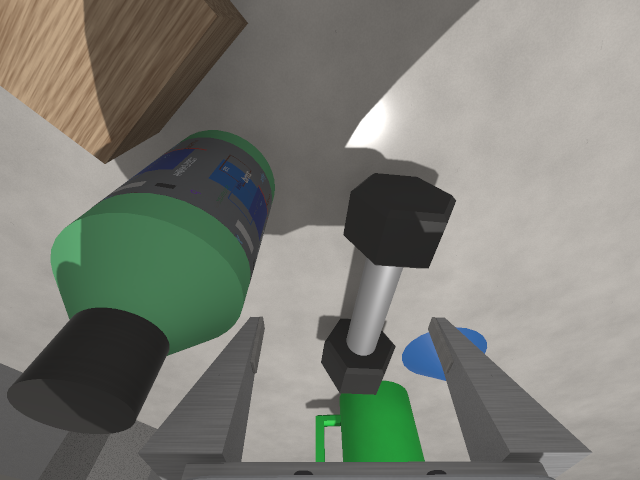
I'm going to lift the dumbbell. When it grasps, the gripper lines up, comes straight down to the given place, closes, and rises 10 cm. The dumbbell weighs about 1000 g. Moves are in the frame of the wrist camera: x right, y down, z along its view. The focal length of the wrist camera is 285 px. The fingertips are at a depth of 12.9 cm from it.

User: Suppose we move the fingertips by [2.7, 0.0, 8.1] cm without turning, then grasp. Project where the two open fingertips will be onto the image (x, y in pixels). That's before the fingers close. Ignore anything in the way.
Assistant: [322, 291] and [423, 291]

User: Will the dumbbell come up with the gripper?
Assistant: Yes.
